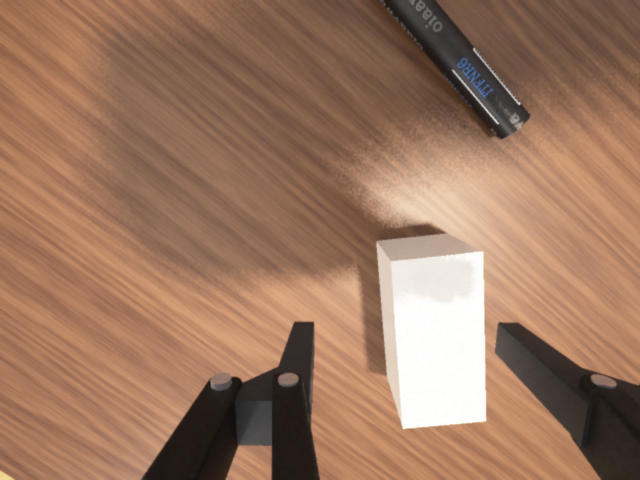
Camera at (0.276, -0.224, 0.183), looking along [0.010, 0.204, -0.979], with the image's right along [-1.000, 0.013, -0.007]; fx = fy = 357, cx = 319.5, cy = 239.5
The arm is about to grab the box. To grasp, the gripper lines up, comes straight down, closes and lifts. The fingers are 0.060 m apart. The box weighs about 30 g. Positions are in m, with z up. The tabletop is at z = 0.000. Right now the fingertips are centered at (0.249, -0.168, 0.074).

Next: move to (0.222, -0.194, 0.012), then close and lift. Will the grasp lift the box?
No

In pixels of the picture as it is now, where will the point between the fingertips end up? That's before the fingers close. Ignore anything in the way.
(433, 228)

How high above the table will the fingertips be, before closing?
0.012 m

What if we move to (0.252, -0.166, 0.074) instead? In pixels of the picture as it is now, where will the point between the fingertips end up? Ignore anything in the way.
(396, 343)

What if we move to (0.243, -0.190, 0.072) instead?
(423, 273)

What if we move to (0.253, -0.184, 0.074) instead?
(395, 292)
